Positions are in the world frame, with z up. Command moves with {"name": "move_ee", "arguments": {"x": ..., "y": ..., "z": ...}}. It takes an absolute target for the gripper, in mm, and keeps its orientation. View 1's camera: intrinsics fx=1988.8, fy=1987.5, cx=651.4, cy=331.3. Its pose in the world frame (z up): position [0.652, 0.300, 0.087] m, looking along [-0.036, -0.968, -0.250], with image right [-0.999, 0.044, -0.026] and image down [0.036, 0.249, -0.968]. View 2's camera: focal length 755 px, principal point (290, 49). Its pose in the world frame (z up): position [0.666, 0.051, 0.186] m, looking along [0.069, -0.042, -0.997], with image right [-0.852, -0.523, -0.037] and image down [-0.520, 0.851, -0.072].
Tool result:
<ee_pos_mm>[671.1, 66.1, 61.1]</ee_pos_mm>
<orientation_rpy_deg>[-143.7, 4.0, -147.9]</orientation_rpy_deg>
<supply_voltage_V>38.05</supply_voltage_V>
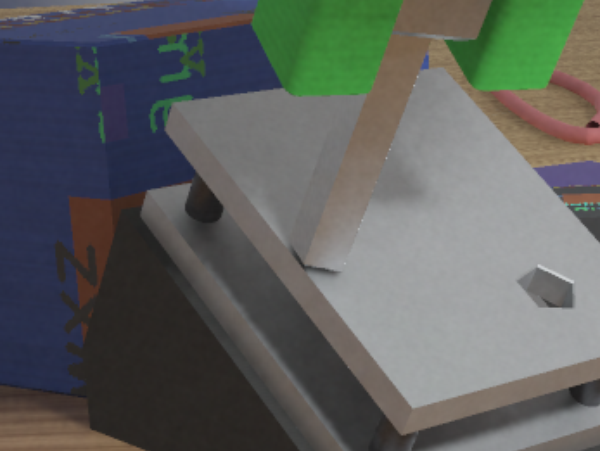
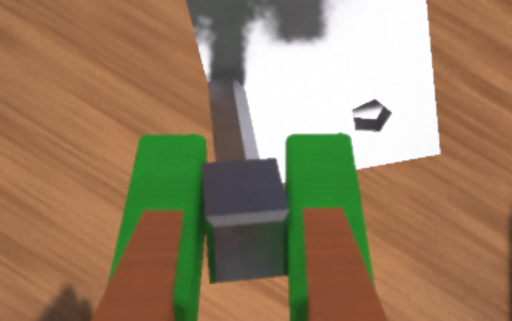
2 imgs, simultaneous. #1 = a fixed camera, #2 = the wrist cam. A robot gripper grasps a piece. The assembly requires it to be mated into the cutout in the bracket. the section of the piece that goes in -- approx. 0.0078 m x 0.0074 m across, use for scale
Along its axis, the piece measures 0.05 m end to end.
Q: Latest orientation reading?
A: [-143.7, 4.0, -147.9]
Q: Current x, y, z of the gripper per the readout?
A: [671.1, 66.1, 61.1]
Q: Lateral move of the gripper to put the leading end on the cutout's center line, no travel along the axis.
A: {"name": "move_ee", "arguments": {"x": 643.0, "y": 55.4, "z": 53.8}}
